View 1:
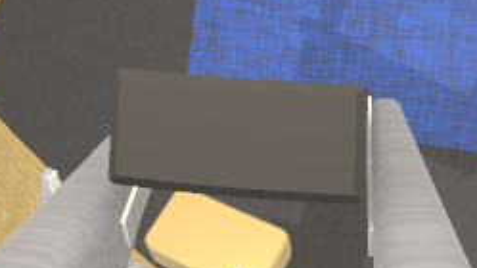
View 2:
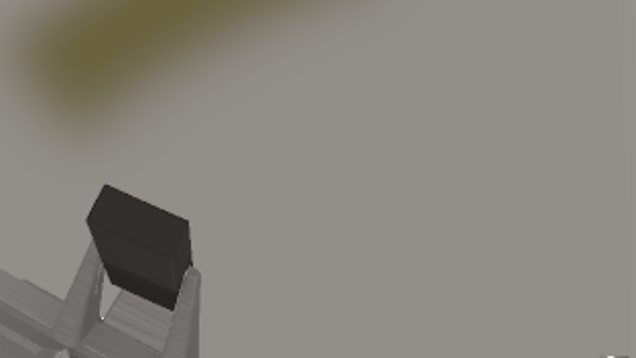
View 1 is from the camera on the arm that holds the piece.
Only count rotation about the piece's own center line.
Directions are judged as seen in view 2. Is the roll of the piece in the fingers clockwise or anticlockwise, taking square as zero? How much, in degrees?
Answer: anticlockwise, 3°

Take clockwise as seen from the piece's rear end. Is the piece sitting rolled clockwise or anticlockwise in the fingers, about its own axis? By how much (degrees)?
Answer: clockwise, 3°

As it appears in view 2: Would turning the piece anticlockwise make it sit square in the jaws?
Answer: no

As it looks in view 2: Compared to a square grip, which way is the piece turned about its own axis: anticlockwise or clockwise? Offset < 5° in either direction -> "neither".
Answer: neither
